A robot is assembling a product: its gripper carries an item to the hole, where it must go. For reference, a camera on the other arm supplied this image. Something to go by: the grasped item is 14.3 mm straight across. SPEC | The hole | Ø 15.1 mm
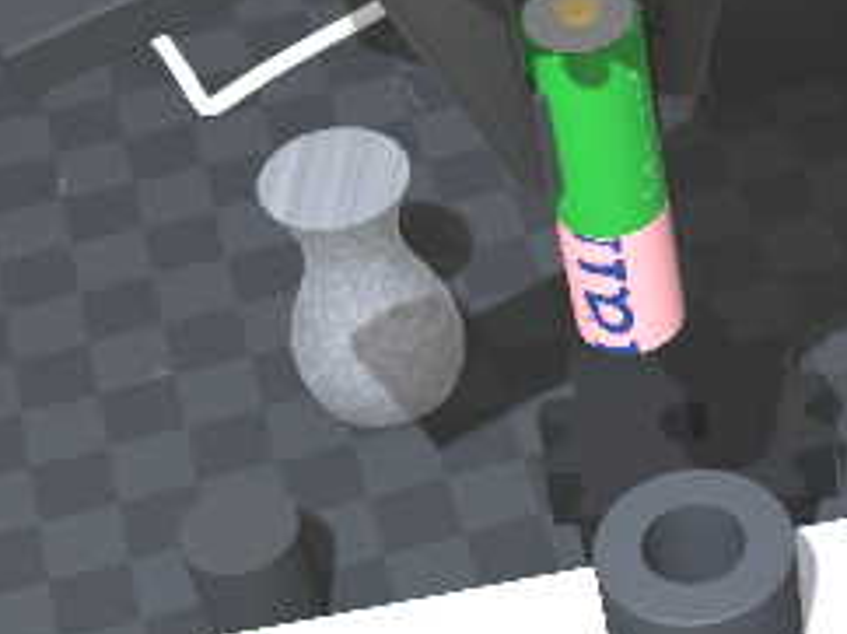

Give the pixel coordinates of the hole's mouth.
(693, 543)

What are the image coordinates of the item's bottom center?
(630, 315)

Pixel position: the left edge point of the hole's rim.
(641, 551)

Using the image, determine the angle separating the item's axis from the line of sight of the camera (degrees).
44°

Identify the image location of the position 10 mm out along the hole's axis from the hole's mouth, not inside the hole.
(687, 497)

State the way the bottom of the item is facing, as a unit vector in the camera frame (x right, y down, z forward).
[0.04, 0.58, 0.82]

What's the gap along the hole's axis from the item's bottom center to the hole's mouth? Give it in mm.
36.9 mm

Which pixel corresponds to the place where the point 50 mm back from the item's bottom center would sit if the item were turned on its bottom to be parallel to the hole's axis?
(582, 4)

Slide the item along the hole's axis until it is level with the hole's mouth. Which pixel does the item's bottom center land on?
(659, 499)

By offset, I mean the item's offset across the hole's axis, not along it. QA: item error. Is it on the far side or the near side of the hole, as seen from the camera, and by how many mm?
Far side, 9.1 mm

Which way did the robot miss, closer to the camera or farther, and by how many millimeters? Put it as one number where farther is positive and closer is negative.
+9.1 mm

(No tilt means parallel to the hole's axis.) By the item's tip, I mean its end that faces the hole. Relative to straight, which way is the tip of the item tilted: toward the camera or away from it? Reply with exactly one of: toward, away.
away
